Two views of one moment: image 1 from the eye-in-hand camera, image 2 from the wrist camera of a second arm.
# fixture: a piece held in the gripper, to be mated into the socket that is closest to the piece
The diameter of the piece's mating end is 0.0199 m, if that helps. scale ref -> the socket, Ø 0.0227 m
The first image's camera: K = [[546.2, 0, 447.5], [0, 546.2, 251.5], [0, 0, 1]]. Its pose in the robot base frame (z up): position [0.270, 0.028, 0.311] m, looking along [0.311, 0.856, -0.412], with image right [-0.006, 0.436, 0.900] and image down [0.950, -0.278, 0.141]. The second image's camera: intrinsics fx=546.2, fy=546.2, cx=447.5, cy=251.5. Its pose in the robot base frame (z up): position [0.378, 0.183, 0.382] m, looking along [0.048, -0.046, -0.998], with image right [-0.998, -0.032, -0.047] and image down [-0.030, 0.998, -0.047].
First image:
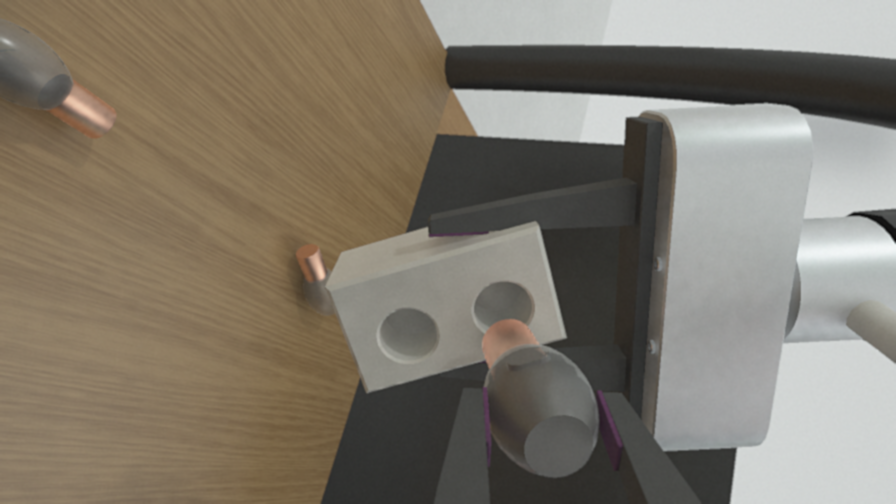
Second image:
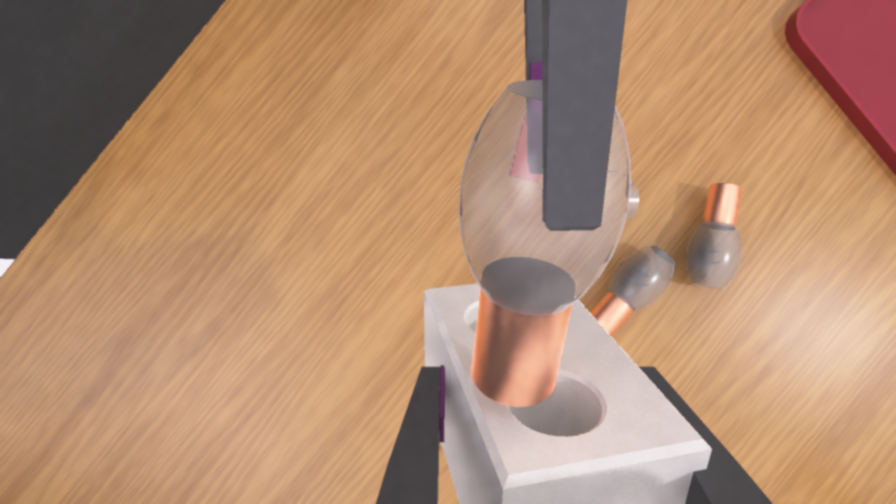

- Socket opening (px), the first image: [503, 309]
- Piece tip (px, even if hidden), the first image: [507, 342]
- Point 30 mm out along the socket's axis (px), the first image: [515, 346]
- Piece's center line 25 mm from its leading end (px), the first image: [522, 373]
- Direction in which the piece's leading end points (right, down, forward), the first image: [-0.10, -0.25, 0.96]
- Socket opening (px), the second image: [554, 399]
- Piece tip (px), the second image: [512, 377]
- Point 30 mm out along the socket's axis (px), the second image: [566, 291]
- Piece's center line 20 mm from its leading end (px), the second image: [523, 308]
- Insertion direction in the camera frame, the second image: [-0.01, 0.91, 0.43]
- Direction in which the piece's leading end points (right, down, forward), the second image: [-0.07, 0.87, 0.48]
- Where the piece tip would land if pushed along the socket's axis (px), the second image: [510, 400]
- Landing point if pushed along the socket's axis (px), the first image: [504, 334]
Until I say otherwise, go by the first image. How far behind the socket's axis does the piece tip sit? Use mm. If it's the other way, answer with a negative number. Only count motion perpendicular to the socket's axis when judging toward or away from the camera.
10.5
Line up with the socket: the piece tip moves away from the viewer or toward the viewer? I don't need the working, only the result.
Toward
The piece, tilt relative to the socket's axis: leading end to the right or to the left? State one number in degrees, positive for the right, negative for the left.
-5
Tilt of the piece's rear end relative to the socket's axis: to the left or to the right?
Right
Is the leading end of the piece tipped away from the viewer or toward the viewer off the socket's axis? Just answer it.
Away
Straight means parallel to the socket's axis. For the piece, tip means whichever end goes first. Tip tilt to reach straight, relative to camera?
2° toward the camera.
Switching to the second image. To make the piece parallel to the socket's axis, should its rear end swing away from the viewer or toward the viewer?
Away
